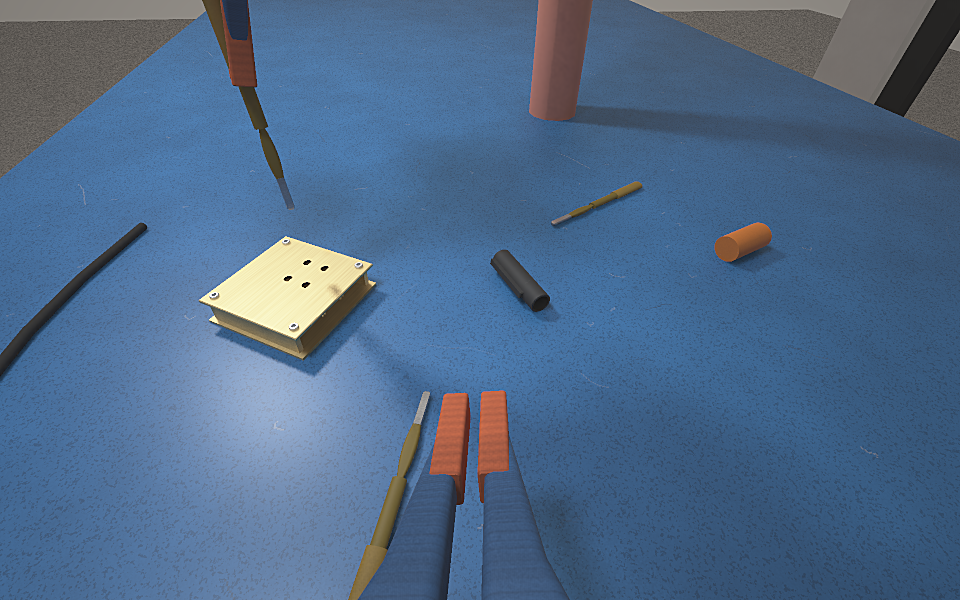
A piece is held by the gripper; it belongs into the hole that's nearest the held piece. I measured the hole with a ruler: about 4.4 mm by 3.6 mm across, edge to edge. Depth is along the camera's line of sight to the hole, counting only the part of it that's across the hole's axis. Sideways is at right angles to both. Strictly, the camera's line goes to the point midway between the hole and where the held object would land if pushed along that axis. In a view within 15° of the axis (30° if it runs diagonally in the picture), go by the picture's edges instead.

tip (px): [291, 209]
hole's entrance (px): [307, 262]
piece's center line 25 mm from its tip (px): [274, 162]
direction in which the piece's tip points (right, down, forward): [0.07, 0.77, 0.63]
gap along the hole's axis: 34.9 mm
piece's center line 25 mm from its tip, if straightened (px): [278, 163]
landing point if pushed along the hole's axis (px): [307, 262]

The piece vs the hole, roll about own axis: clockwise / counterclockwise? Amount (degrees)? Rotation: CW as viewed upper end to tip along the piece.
Unclear from this view: somewhere between 67° clockwise and 9° clockwise. A closer look or another angle would help.

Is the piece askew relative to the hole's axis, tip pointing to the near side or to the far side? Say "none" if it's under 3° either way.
near side

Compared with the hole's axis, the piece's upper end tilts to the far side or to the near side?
far side

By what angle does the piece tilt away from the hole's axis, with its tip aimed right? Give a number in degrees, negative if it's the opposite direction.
4

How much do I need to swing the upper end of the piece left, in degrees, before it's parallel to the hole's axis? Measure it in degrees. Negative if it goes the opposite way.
-4
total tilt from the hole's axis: 6°
